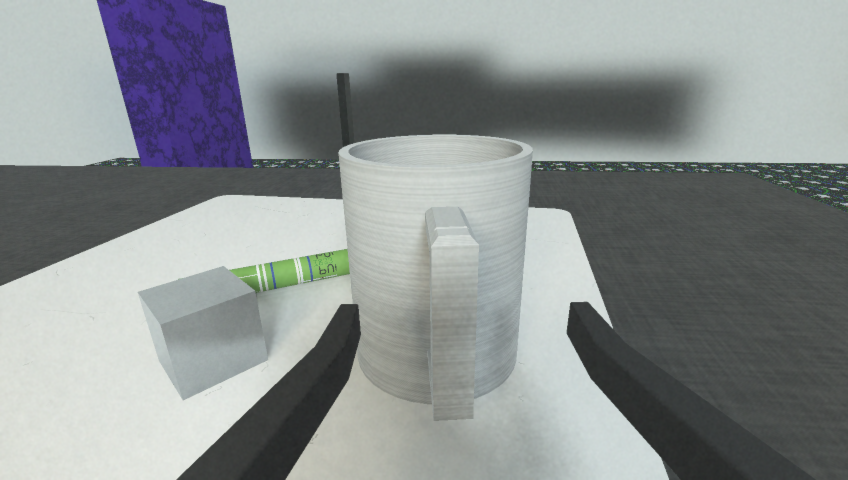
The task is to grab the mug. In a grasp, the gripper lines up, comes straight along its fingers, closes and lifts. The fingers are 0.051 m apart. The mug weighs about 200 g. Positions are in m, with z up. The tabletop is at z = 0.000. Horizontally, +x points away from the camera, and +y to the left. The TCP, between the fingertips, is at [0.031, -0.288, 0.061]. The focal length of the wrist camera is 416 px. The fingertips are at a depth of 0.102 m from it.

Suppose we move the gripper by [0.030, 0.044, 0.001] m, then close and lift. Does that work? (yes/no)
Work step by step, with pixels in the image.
Open fingertips: [232, 267] and [395, 265]
Their height above the table: 0.062 m
Way in: clear.
Between the pads: nothing. They close 0.009 m short of it.
Answer: no

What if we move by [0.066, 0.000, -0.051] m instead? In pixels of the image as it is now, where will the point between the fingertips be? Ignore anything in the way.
[448, 337]

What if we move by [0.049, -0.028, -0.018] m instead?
[527, 286]

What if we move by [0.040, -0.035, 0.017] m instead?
[564, 204]

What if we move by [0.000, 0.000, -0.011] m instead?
[463, 357]

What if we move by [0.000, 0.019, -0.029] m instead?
[390, 411]

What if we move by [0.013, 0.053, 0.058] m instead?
[226, 70]
